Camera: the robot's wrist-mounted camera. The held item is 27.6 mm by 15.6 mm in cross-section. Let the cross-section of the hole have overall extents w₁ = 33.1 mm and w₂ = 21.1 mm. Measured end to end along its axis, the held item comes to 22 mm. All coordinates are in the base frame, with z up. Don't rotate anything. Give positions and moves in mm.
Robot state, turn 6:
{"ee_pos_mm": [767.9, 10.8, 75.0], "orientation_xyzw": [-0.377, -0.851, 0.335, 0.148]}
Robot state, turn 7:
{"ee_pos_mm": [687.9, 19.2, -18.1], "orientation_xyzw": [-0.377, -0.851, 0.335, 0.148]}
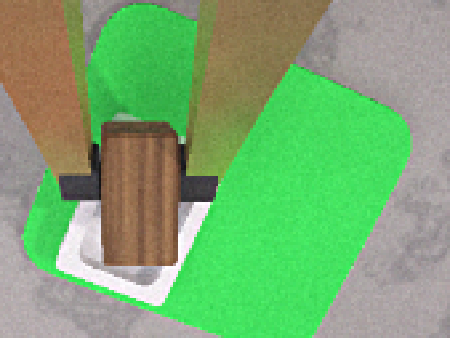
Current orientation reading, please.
[-0.377, -0.851, 0.335, 0.148]

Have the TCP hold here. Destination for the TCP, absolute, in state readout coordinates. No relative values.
[687.9, 19.2, -18.1]
